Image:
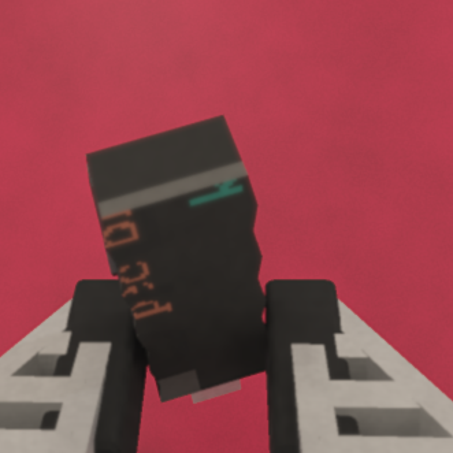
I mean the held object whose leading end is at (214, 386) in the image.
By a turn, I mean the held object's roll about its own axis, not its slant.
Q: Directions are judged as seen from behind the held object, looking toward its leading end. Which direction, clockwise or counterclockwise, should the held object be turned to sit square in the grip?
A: clockwise

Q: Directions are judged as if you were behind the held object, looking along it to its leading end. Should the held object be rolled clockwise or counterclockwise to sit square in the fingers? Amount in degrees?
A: clockwise, 17°
